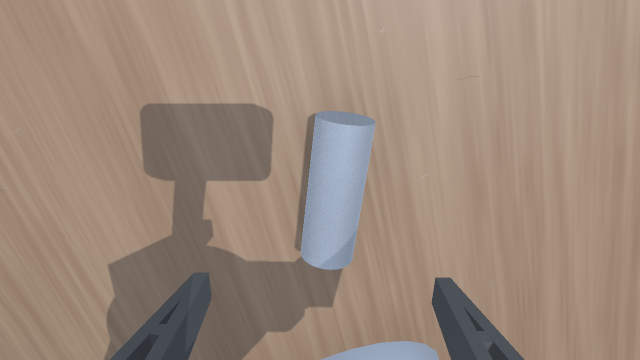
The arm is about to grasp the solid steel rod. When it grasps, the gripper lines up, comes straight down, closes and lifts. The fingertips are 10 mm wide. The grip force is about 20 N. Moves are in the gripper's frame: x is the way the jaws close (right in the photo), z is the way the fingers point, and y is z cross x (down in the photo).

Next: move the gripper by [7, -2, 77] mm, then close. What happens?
It's held firmly, and lifts cleanly.

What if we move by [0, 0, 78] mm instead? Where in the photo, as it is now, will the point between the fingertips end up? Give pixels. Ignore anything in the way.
[323, 188]

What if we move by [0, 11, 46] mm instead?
[322, 239]

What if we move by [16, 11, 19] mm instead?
[365, 281]

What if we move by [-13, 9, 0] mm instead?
[280, 311]

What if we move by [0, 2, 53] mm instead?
[322, 213]

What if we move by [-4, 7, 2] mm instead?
[308, 302]

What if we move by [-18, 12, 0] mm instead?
[265, 317]
